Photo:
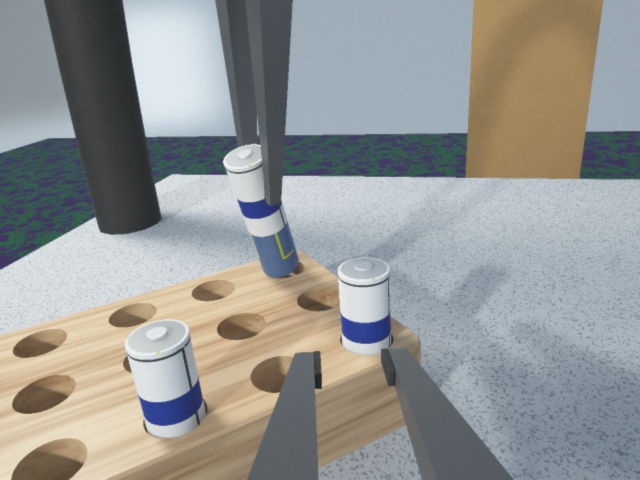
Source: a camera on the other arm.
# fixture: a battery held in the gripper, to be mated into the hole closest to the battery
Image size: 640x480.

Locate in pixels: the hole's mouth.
(284, 268)

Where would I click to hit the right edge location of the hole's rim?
(304, 266)

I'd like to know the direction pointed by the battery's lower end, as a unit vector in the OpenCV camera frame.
[0.19, 0.76, 0.63]

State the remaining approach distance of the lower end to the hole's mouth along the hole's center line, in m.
0.005 m

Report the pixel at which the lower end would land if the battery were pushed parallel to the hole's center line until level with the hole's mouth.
(281, 272)

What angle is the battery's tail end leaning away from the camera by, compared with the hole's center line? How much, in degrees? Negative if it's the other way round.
-15

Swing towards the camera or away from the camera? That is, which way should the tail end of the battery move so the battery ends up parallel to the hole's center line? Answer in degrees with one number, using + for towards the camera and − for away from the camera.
-15

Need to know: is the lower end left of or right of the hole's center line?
left

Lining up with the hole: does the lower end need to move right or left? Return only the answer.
right

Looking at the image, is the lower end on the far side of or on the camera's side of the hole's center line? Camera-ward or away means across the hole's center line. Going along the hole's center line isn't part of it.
camera's side

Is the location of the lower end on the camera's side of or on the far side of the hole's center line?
camera's side

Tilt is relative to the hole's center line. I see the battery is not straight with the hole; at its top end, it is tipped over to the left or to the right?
It is tipped to the left.

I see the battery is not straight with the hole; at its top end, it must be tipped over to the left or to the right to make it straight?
It must be tipped to the right.
